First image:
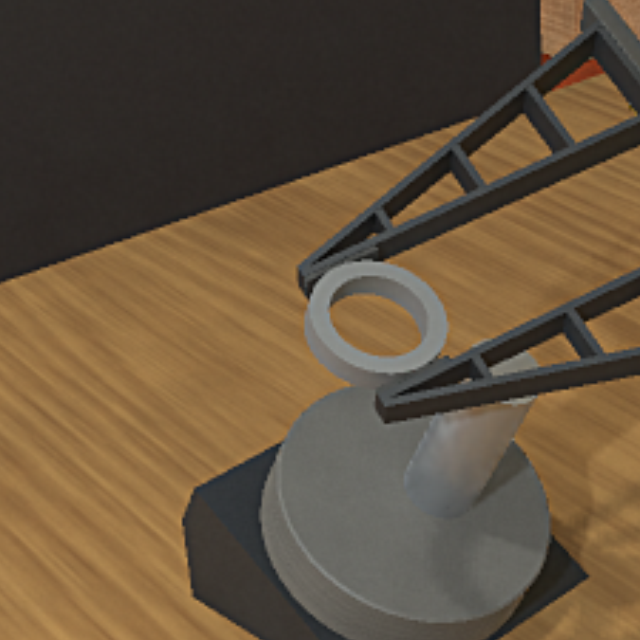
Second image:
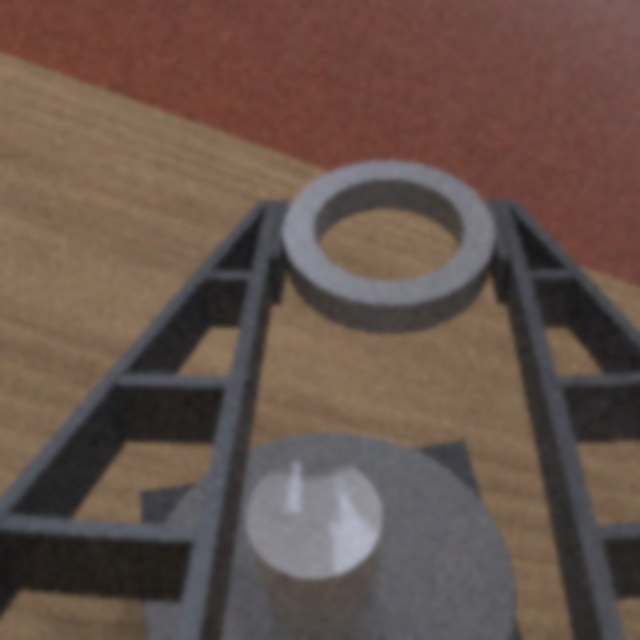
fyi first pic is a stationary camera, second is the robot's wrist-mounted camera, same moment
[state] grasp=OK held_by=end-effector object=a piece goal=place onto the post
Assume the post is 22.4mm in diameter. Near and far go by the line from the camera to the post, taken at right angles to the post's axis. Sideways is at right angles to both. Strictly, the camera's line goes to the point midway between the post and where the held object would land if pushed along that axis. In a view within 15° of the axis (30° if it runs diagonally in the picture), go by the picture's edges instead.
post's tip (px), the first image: (504, 371)
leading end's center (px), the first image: (372, 333)
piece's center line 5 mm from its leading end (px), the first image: (376, 322)
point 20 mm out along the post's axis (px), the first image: (529, 326)
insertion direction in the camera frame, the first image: [-0.28, 0.62, 0.73]
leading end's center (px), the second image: (388, 258)
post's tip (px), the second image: (313, 516)
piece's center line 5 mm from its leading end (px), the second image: (388, 238)
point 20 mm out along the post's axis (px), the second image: (306, 457)
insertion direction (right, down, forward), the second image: [0.00, 0.68, 0.73]
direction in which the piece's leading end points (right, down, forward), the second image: [-0.01, 0.73, 0.68]
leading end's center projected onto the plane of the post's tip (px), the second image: (387, 317)
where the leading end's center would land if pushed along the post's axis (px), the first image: (354, 372)
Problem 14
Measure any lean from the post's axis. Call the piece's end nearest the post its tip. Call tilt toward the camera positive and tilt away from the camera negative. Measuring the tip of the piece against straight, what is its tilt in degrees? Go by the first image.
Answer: -3°
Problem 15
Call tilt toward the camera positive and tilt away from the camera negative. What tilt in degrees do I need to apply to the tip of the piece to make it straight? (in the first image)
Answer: +3°
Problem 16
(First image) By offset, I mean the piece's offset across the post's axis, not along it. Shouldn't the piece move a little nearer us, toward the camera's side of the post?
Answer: No
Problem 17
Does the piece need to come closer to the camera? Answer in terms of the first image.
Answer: No.
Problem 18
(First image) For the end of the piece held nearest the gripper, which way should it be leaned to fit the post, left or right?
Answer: right
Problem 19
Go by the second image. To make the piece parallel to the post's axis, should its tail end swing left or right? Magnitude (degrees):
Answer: 0°
